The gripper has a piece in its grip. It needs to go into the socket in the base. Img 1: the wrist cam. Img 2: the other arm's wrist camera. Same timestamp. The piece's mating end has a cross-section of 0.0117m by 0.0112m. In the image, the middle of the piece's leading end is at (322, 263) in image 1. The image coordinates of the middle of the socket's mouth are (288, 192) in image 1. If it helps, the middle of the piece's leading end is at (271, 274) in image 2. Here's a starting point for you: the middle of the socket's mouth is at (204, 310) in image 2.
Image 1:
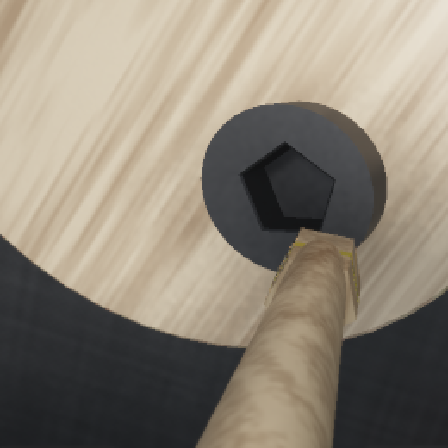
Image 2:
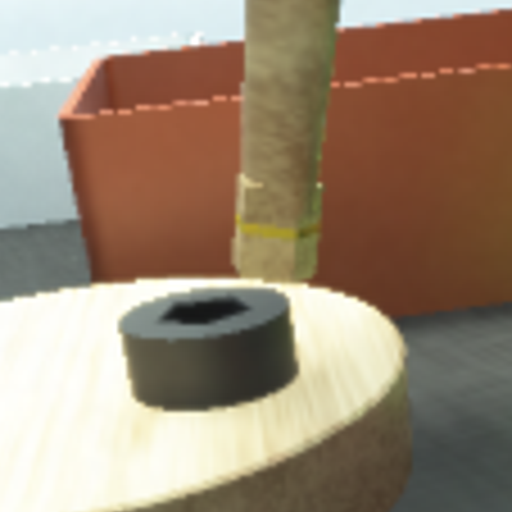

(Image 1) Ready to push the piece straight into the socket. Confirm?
No. Tilt the piece's tail end 9° to the left and 8° toward the top of the picture, pivoting on its tip. Twist it 23° clockwise, as seen from its tail end. Move the piece 5 mm to the left and 10 mm toward the top of the picture. Then guide it straight in.
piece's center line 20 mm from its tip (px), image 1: (305, 326)
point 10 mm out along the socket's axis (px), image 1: (263, 204)
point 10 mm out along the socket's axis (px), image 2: (192, 239)
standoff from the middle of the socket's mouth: 5 mm
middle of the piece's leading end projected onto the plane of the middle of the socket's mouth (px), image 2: (276, 309)
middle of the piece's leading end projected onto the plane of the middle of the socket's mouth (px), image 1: (332, 255)
